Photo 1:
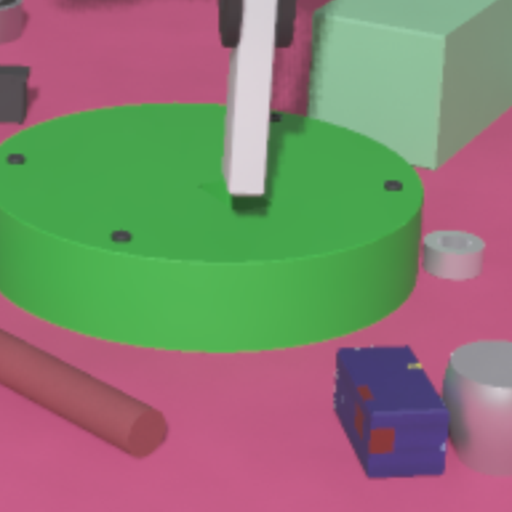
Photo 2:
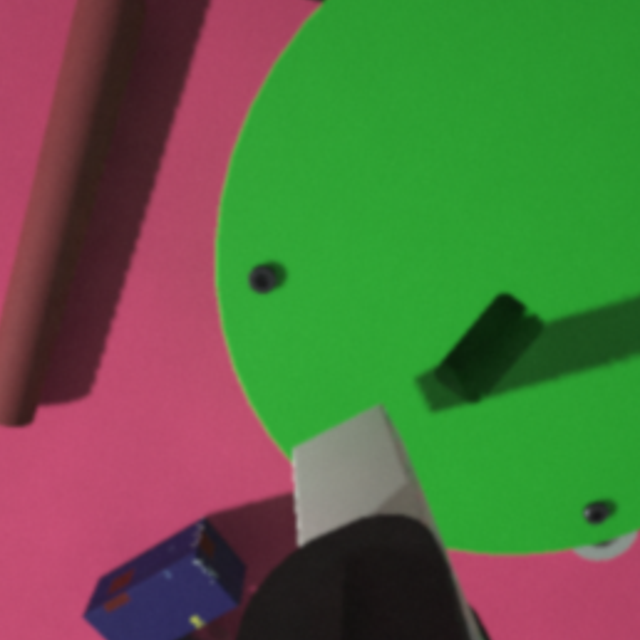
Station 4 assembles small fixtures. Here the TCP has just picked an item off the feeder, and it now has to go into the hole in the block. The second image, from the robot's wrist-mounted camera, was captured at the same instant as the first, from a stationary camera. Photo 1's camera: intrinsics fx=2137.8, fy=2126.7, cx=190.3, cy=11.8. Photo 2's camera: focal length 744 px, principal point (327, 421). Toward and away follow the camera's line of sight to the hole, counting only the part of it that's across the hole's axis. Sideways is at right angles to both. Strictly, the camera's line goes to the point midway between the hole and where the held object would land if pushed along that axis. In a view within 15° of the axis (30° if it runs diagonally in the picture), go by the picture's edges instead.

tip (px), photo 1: (242, 184)
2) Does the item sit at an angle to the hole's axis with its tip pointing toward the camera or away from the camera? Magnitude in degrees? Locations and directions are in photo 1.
toward, 3 degrees
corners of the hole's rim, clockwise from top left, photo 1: (196, 185), (233, 178), (275, 204), (237, 212)
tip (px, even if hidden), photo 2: (347, 444)
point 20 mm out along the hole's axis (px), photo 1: (239, 117)
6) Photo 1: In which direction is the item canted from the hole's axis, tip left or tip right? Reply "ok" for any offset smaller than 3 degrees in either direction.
ok
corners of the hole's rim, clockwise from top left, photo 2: (502, 287), (550, 324), (475, 408), (429, 375)
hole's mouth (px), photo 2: (488, 350)
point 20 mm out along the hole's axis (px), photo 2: (518, 394)
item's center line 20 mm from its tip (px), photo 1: (248, 100)
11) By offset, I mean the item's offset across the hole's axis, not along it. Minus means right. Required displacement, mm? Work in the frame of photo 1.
2 mm
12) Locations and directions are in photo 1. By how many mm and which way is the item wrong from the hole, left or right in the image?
2 mm right
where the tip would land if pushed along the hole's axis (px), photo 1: (239, 238)
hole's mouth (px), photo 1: (235, 194)
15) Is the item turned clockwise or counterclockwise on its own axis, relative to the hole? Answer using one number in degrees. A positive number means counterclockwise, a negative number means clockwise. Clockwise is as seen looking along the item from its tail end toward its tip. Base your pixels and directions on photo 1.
-26
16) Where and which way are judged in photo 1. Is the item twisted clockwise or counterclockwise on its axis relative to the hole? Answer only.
clockwise
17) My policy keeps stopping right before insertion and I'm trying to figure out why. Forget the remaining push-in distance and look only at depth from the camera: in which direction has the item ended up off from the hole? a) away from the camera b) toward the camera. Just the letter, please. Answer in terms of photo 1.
b
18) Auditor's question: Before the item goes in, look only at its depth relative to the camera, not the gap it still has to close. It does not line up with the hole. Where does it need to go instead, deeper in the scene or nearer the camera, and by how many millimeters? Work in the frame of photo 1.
Deeper in the scene, 27 mm
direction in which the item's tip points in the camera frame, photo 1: [-0.06, 0.97, 0.23]
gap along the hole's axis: 13 mm
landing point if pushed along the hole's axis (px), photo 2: (343, 410)
